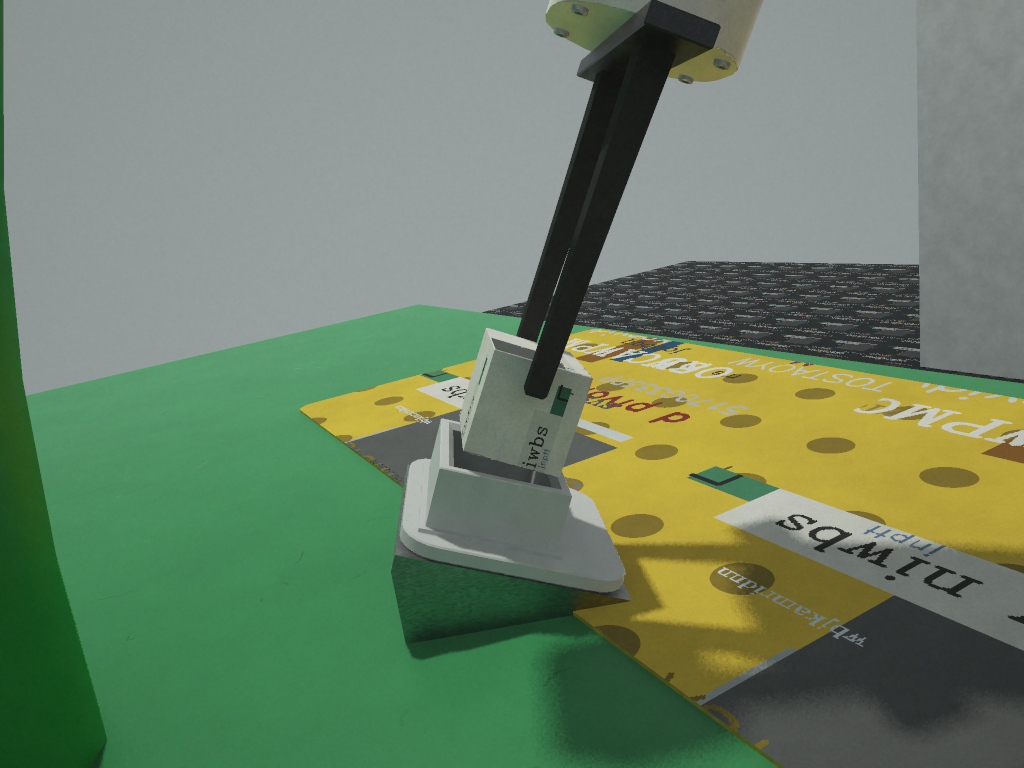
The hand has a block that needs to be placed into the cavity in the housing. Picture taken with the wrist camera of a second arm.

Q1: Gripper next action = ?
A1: Swing the block's tail end 3 degrees left, pivoting on its leading end. Shift the block 0.8 mm left and 1.2 mm away from the camera. Then push it straight in.
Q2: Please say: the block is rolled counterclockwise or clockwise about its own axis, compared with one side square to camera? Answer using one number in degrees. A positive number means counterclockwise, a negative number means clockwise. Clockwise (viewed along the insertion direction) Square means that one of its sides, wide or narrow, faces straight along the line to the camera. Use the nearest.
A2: 10
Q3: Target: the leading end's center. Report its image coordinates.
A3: (505, 444)
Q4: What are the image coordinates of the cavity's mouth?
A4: (501, 453)
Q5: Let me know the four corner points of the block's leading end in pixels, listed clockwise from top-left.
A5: (459, 416), (542, 438), (559, 477), (462, 451)
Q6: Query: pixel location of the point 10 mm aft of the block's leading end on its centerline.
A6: (514, 417)
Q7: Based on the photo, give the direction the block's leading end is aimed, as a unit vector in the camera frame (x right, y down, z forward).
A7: [-0.30, 0.94, 0.19]
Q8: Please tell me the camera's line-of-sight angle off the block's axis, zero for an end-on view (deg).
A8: 75 degrees
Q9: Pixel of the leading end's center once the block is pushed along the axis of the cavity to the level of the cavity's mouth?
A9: (503, 455)
